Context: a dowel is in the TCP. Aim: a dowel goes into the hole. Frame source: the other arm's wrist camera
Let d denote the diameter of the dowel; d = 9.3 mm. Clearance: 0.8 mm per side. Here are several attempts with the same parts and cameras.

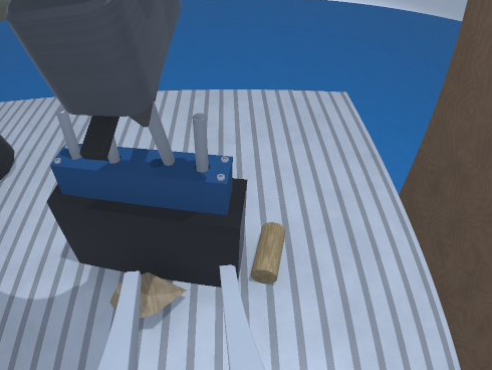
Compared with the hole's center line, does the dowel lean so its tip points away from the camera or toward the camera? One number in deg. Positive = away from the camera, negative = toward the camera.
20.3
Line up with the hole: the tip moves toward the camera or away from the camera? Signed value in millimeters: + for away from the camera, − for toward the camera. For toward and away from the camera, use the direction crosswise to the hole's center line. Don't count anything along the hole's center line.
5
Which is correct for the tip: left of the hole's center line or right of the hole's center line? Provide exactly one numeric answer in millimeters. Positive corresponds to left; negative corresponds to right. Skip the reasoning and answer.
-10
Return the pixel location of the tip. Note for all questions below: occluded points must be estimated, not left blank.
[169, 160]
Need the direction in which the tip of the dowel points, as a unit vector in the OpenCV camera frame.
[0.05, 0.44, 0.90]
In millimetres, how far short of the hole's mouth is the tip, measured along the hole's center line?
4 mm

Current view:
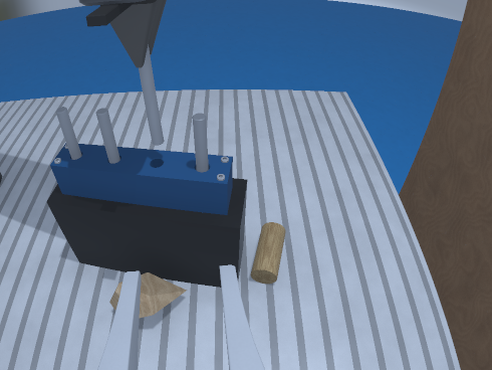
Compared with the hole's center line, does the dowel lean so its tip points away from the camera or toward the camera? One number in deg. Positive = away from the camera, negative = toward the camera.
-10.4
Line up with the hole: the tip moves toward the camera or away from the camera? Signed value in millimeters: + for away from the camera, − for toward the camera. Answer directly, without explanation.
-4
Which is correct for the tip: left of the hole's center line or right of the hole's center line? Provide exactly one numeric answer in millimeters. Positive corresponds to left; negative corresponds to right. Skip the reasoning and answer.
-4
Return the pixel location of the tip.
[158, 142]
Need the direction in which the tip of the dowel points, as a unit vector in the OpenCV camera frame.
[0.08, 0.84, 0.54]
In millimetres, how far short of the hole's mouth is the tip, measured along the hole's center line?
16 mm

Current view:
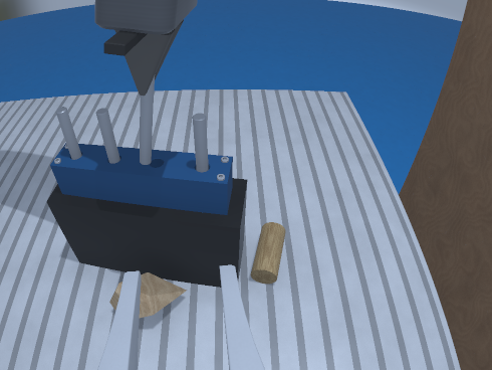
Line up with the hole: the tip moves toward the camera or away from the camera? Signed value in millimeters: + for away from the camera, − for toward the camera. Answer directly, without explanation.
-3
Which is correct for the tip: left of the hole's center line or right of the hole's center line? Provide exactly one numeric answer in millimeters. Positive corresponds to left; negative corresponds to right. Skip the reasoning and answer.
9
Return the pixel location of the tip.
[145, 161]
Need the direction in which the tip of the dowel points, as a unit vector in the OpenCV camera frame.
[-0.15, 0.76, 0.64]
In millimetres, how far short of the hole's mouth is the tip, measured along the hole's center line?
1 mm

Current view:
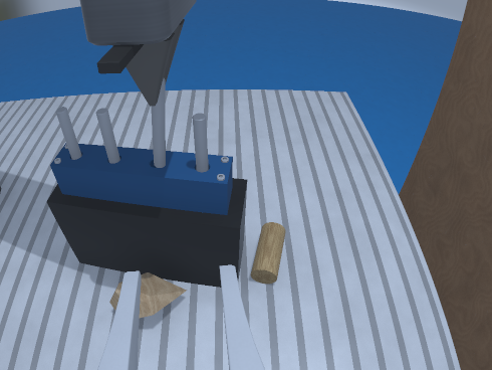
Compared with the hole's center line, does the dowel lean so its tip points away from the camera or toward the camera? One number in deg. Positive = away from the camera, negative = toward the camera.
7.1
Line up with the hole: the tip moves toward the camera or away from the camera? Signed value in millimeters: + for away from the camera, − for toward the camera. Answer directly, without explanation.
3
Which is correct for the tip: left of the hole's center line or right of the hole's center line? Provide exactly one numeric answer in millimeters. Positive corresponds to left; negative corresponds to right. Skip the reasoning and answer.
-2
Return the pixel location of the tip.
[159, 164]
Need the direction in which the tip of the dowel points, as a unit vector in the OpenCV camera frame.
[-0.11, 0.66, 0.74]
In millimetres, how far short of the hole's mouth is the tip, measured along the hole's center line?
1 mm

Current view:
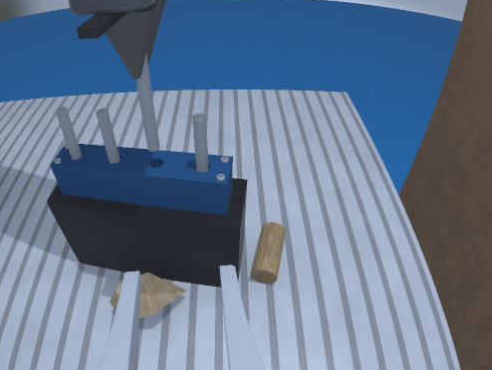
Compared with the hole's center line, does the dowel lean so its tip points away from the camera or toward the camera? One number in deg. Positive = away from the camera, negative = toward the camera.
0.0
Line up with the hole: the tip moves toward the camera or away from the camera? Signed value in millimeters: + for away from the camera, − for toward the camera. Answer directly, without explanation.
0
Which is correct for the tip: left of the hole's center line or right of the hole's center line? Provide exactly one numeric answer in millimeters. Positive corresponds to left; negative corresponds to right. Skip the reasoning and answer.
0
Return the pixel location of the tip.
[154, 148]
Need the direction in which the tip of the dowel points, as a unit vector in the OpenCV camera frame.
[0.01, 0.74, 0.68]
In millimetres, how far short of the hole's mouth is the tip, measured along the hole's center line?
14 mm

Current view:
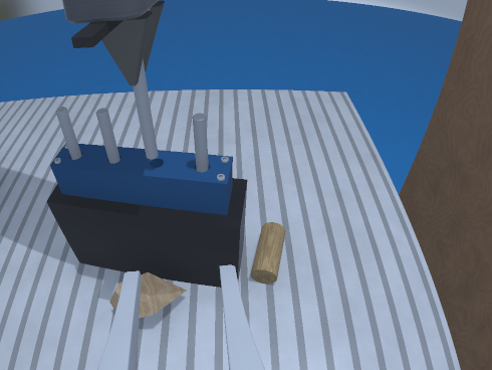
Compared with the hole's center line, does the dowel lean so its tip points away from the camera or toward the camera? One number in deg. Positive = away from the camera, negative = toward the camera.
-2.4
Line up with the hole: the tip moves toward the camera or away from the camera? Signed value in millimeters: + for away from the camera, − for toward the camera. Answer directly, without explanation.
5
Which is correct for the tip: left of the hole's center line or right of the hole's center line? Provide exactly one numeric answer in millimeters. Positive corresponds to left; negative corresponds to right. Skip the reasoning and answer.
2
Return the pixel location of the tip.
[152, 156]
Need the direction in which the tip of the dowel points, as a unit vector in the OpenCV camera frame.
[0.03, 0.76, 0.65]
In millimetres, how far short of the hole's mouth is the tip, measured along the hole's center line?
11 mm

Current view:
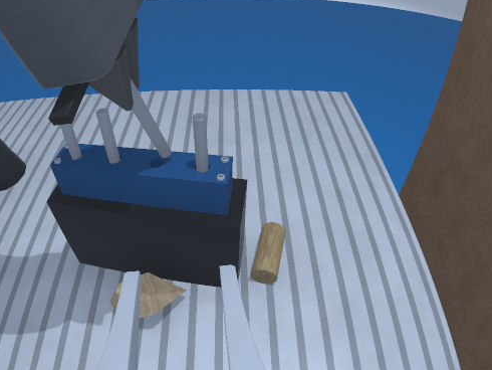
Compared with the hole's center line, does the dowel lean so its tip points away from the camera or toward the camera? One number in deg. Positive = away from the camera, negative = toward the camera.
12.7
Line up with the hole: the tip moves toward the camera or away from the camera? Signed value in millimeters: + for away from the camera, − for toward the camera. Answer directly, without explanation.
-1
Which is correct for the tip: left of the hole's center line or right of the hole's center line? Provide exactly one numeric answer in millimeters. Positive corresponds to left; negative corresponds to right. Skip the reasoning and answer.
-9
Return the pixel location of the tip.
[166, 153]
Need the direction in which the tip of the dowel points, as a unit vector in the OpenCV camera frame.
[0.20, 0.51, 0.83]
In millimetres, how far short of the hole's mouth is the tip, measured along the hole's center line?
7 mm

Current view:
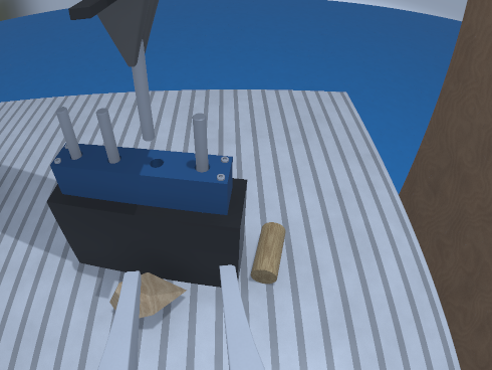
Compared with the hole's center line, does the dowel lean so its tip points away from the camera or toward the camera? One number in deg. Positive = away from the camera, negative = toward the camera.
2.1
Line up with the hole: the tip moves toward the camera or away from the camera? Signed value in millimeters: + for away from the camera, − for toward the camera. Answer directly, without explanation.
-1
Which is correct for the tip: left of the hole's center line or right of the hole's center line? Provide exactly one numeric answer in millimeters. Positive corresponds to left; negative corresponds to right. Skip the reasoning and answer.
2
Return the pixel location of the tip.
[148, 137]
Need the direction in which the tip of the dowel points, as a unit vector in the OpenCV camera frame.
[-0.02, 0.71, 0.70]
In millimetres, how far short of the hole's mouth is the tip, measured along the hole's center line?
24 mm
